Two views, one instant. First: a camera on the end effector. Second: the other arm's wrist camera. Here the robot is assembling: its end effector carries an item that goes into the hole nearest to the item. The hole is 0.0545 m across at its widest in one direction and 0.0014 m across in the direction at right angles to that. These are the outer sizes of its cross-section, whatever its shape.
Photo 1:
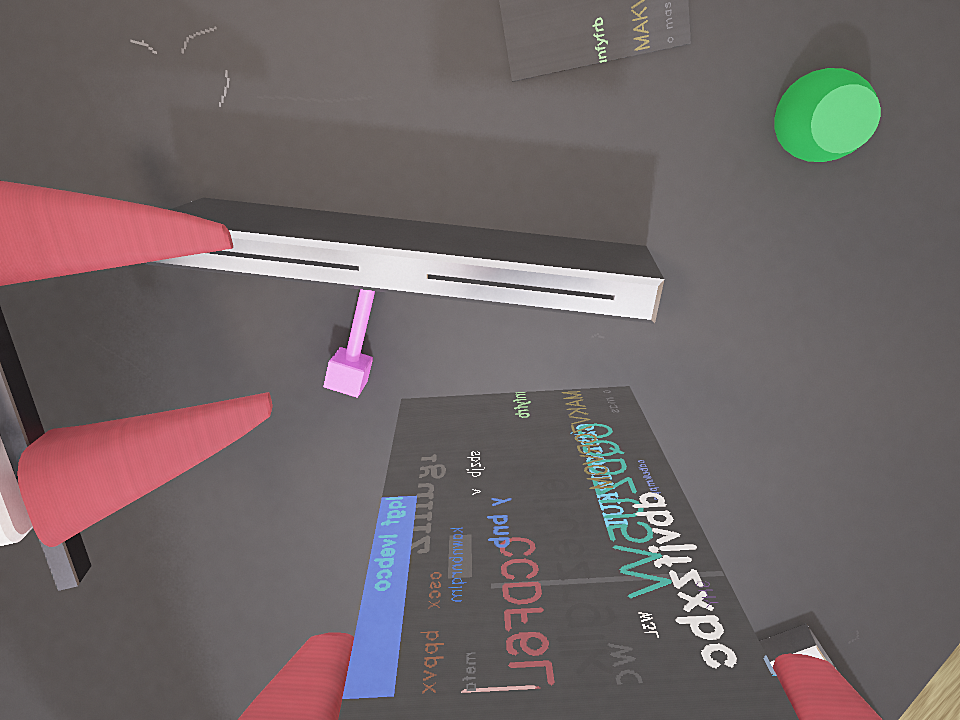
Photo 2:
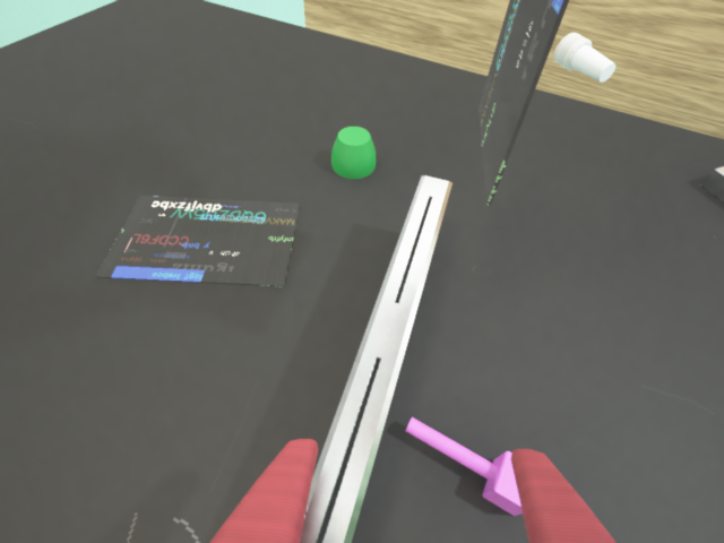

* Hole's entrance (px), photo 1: (519, 287)
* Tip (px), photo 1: (515, 393)
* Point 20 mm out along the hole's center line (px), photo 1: (516, 310)
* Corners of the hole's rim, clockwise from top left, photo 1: (430, 274), (611, 295), (610, 299), (430, 279)
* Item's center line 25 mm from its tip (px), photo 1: (523, 451)
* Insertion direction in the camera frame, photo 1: [0.10, -0.41, 0.91]
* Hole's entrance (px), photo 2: (415, 243)
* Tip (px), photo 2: (483, 148)
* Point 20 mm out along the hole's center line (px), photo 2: (424, 203)
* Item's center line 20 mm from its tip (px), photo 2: (507, 73)
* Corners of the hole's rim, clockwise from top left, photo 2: (429, 197), (432, 197), (399, 300), (395, 299)
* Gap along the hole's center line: 43 mm
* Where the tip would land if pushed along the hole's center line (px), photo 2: (450, 247)
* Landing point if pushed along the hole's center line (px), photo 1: (523, 328)
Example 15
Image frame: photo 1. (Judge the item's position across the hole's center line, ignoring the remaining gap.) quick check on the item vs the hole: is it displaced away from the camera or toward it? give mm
away from the camera, 12 mm
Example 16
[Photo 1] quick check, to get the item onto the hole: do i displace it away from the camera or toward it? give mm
toward the camera, 12 mm
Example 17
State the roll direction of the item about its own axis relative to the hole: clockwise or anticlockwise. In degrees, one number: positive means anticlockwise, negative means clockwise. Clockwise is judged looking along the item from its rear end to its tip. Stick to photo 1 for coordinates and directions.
8
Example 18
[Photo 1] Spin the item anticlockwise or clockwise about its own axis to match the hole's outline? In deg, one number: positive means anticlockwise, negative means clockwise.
-8
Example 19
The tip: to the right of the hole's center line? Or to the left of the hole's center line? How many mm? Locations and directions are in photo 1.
Right, 3 mm
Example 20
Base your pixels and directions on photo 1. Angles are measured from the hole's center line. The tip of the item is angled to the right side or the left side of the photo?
It is angled to the left side.
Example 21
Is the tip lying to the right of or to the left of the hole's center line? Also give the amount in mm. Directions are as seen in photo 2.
Right, 13 mm
